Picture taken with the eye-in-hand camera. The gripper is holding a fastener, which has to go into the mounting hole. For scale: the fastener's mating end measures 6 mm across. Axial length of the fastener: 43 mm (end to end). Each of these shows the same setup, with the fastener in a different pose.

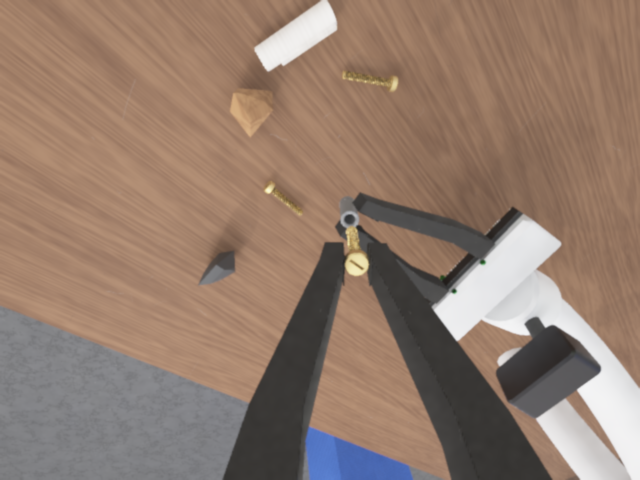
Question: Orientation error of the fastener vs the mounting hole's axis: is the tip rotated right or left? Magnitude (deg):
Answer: 0 degrees
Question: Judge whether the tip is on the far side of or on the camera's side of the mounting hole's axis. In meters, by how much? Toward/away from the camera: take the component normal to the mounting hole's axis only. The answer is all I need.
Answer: 0.0000 m
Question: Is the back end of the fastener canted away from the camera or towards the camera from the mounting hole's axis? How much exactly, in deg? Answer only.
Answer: 0 degrees
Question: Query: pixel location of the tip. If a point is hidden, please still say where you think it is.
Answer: (351, 230)
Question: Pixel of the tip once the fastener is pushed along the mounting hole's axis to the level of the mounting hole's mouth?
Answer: (349, 219)

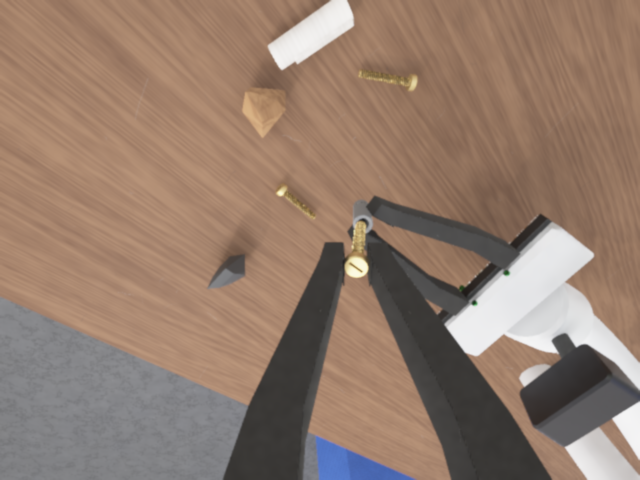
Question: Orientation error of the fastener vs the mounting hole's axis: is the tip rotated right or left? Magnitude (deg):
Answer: right, 5 degrees
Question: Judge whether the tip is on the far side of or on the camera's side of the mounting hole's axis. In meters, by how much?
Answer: camera's side, 0.0020 m
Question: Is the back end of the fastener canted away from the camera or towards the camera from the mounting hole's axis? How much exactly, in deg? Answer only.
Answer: away, 7 degrees
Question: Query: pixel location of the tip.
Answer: (360, 225)
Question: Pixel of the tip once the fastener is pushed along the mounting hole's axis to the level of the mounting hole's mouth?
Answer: (360, 221)
